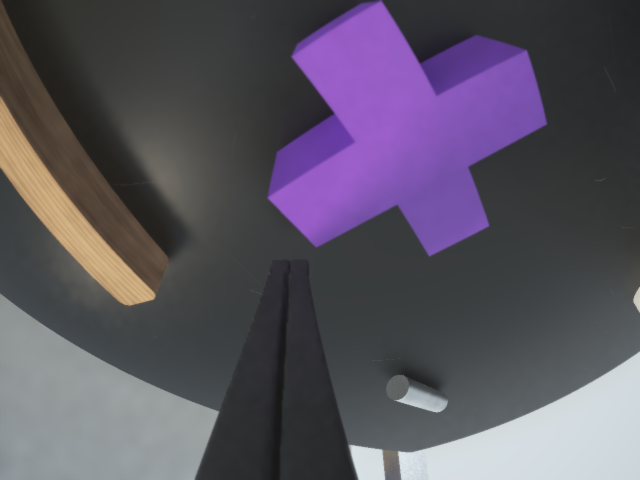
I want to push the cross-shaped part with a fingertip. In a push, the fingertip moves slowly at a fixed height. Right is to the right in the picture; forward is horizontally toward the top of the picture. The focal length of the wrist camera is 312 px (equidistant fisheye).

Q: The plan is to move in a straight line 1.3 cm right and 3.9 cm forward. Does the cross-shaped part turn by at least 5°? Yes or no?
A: Yes
